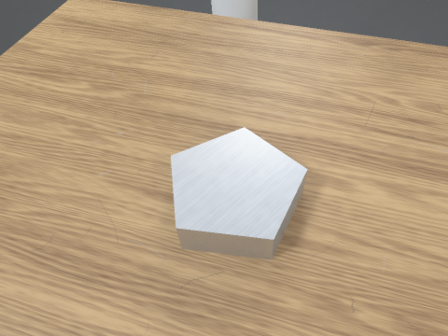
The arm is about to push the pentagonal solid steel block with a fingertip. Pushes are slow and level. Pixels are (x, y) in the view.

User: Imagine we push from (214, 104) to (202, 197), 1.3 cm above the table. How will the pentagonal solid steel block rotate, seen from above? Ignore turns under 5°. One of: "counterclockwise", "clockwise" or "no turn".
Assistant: counterclockwise
